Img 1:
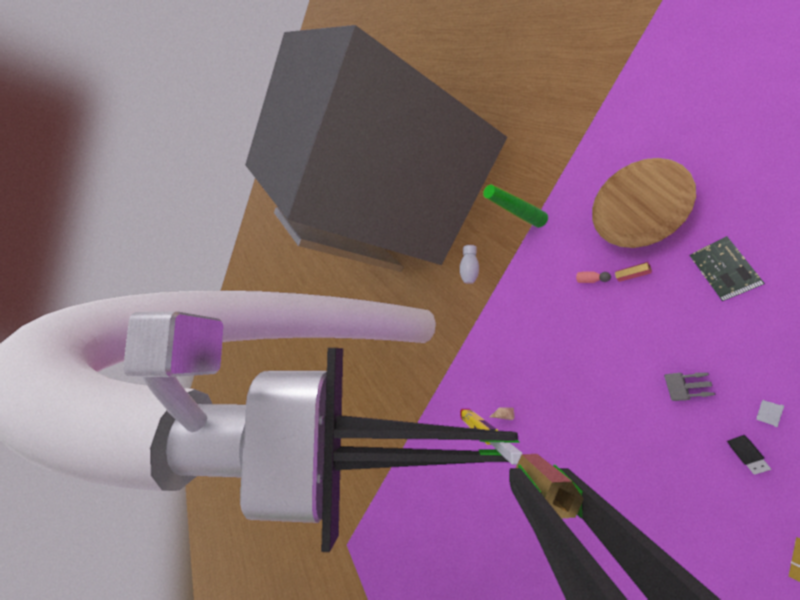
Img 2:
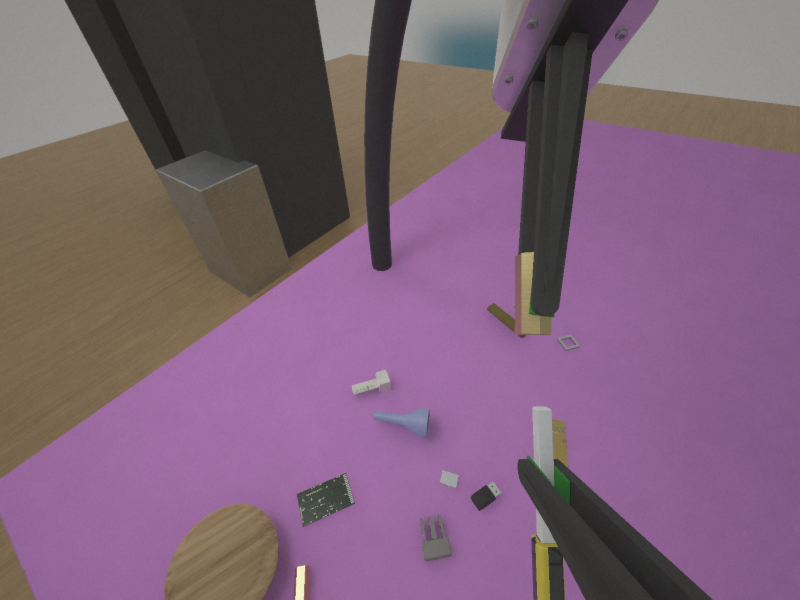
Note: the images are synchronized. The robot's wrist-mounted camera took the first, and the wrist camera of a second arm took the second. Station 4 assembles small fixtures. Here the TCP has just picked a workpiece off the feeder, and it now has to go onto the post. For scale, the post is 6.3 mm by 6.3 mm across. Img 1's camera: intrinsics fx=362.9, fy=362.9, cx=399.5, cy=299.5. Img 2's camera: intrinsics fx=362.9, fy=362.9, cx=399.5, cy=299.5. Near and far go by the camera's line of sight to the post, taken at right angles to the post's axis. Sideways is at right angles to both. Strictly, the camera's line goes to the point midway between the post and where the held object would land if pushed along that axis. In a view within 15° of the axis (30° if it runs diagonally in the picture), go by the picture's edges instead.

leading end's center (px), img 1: [530, 468]
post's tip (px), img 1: [517, 458]
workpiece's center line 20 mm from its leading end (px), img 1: [547, 484]
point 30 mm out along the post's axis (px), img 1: [537, 476]
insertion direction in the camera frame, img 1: [0.00, 0.15, 0.99]
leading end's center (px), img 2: [532, 334]
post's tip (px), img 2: [541, 407]
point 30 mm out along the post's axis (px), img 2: [539, 338]
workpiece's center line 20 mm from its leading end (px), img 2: [532, 289]
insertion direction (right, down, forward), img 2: [0.00, 0.99, -0.10]
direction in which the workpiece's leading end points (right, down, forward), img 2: [-0.04, 0.99, -0.10]
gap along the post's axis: 32 mm
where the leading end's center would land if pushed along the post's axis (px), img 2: [535, 409]
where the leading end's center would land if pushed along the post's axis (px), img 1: [510, 450]

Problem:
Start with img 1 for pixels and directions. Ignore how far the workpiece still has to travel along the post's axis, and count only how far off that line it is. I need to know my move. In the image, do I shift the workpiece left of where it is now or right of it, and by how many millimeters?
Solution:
Right of it, 4 mm

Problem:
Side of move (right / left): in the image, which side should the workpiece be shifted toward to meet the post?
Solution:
Right

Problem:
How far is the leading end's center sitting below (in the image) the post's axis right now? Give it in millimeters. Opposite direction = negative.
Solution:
-4

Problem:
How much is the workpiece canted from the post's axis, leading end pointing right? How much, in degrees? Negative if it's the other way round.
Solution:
0

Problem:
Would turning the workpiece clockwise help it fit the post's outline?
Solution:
No.

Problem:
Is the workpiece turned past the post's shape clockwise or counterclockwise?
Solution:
clockwise

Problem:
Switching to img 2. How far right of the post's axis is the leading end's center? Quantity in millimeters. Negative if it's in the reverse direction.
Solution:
-3
